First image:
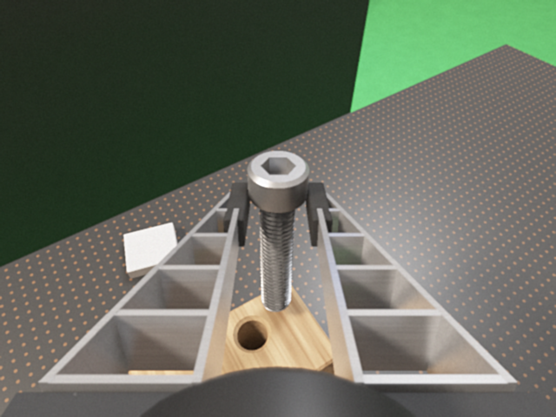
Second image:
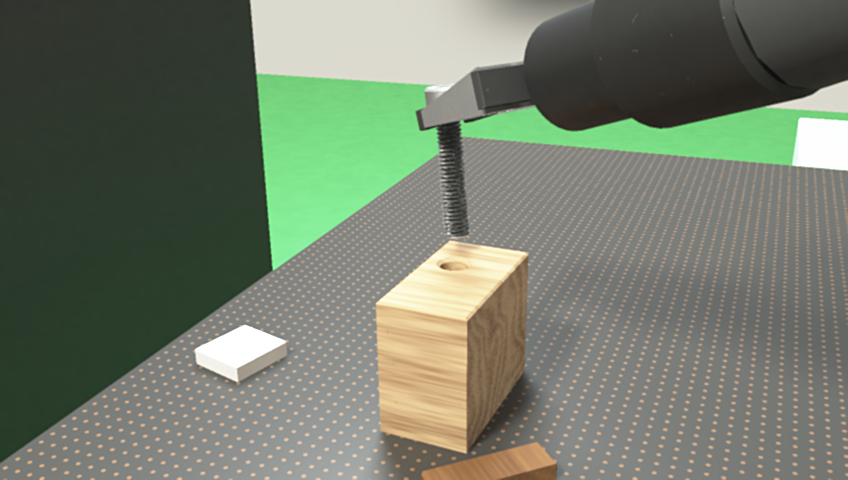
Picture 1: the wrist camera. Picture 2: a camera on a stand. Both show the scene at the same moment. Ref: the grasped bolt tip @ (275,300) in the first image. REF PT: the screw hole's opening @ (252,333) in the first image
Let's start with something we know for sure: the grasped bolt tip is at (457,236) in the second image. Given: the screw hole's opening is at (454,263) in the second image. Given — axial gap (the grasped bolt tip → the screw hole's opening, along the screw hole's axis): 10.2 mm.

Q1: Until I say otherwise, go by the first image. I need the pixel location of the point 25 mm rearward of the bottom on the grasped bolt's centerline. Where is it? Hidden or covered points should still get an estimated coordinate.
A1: (276,271)
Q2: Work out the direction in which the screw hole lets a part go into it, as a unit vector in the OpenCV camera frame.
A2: [0.00, 0.66, 0.75]
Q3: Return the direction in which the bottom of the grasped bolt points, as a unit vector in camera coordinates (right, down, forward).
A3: [-0.01, 0.77, 0.64]
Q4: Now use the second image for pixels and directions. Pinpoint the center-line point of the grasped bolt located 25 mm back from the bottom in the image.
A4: (454,195)
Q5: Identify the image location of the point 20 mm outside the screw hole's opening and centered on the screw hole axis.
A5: (453,232)
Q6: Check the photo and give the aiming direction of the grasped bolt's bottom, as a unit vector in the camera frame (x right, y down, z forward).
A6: [0.09, 0.97, 0.24]
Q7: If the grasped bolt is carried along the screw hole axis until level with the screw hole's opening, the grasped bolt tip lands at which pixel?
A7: (457,251)
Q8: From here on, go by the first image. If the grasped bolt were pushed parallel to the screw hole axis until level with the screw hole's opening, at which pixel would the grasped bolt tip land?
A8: (276,309)
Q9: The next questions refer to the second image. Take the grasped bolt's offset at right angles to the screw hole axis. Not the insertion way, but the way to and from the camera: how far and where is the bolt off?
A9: 19.1 mm too far from the camera
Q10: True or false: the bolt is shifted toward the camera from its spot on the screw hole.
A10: False
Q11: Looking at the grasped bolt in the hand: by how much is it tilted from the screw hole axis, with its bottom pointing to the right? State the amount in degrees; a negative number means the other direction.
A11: +4
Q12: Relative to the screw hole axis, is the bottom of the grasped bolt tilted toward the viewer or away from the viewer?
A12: Toward
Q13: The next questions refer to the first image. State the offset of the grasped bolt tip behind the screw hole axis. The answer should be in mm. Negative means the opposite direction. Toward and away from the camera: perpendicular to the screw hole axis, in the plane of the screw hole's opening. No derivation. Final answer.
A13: +13.2
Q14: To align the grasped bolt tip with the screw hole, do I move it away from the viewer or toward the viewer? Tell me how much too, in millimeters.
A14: 13.2 mm toward
